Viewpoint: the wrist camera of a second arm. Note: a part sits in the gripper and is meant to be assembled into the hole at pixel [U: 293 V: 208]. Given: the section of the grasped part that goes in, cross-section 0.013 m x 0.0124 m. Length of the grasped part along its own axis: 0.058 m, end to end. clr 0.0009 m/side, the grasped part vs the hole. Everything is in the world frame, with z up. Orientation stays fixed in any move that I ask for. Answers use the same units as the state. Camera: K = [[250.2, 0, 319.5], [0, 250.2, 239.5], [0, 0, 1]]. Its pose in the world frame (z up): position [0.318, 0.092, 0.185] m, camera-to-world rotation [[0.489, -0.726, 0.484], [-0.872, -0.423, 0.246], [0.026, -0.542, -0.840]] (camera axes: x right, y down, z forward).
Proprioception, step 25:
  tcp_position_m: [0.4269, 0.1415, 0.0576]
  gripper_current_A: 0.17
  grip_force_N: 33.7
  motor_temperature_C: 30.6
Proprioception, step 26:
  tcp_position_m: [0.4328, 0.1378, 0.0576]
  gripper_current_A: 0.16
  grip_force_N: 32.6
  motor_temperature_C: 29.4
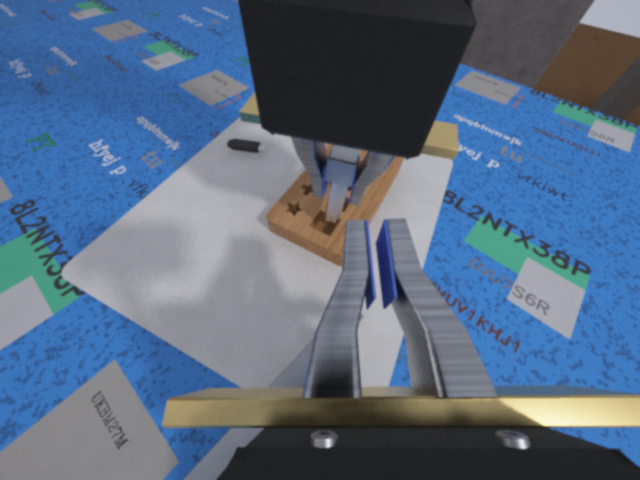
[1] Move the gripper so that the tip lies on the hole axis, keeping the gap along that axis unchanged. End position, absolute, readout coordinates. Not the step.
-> [0.4333, 0.1743, 0.0576]
